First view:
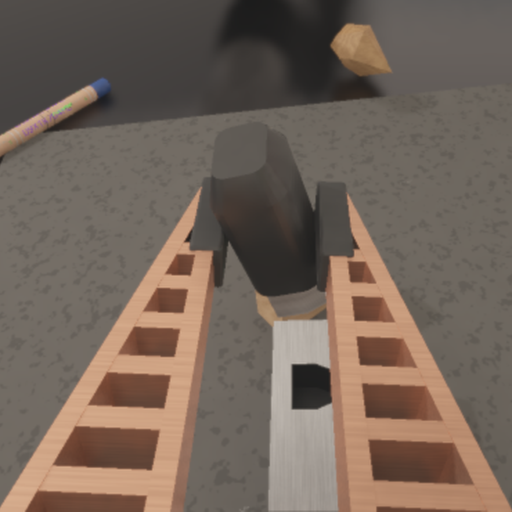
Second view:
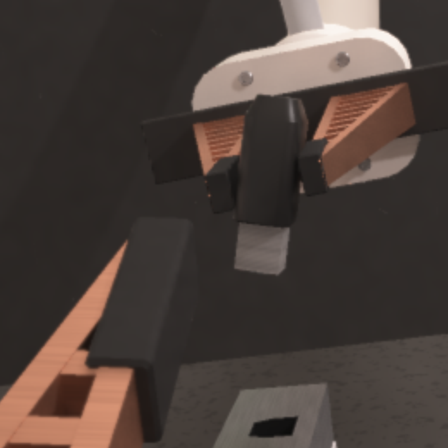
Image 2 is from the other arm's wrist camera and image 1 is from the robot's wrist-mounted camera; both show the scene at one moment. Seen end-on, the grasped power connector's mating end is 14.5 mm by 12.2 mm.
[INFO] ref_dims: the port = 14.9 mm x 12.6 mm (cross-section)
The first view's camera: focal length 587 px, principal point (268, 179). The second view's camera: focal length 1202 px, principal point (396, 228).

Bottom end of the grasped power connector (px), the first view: (302, 288)
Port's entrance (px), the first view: (312, 385)
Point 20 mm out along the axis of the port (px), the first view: (310, 344)
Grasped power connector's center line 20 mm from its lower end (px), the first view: (279, 237)
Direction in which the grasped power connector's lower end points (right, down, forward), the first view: [0.29, 0.68, 0.67]
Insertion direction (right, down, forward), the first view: [0.07, 0.78, 0.63]
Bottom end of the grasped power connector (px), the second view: (259, 268)
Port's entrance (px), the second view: (273, 427)
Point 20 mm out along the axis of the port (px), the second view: (264, 359)
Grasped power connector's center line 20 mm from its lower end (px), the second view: (267, 196)
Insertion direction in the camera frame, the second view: [0.10, 0.97, 0.20]
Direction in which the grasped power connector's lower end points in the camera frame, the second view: [-0.13, 0.99, 0.11]
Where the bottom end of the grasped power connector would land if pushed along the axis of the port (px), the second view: (278, 424)
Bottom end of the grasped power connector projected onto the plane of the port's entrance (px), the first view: (308, 391)
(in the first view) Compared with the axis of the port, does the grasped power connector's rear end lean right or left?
Left
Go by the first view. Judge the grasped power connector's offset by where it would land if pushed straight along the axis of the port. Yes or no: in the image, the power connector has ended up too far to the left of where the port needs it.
Yes
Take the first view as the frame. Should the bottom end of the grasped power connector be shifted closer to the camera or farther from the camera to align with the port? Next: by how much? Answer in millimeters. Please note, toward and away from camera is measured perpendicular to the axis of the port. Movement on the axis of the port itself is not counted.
1.8 mm farther
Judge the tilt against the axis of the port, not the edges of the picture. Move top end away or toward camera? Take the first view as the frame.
away
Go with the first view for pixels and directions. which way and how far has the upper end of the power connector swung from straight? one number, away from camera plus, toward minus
-6°
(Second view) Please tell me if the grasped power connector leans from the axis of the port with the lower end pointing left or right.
Left
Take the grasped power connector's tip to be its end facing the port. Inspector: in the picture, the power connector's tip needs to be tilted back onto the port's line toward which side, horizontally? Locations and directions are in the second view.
Right
